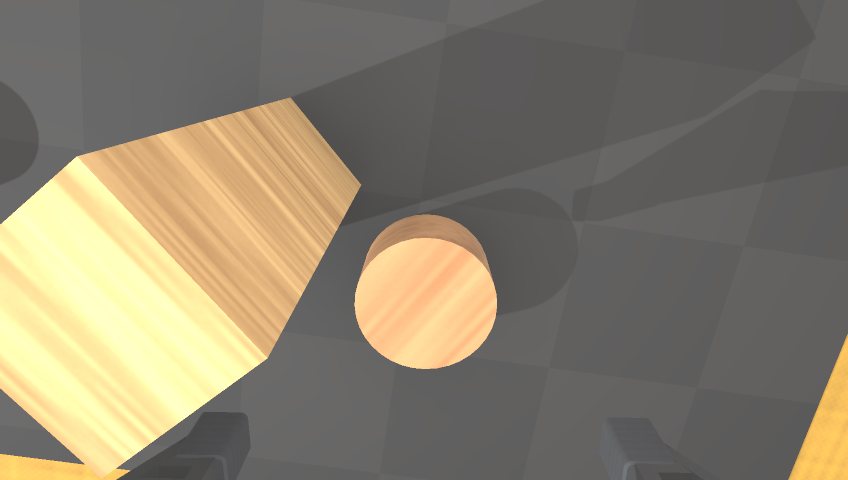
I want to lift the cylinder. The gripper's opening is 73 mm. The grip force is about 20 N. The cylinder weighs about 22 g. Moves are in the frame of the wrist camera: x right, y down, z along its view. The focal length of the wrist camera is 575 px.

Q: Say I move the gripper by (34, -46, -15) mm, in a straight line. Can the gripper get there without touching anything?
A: No

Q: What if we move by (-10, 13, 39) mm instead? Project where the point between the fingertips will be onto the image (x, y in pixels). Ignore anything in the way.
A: (387, 432)

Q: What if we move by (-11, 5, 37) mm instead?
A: (383, 405)

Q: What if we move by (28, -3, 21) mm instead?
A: (538, 393)

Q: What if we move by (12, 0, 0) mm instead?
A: (483, 433)
